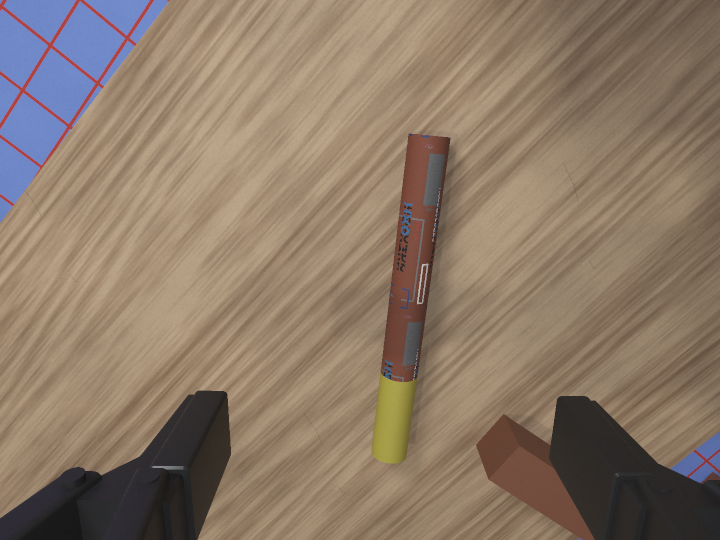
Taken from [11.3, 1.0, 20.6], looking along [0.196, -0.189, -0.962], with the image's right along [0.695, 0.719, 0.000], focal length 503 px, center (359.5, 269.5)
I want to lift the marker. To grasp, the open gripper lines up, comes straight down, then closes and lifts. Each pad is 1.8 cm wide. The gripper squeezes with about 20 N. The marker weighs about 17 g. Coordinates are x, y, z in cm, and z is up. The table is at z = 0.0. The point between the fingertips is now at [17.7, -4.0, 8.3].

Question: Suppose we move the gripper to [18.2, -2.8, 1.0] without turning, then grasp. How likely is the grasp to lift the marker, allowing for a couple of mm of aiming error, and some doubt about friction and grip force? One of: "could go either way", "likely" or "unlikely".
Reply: could go either way
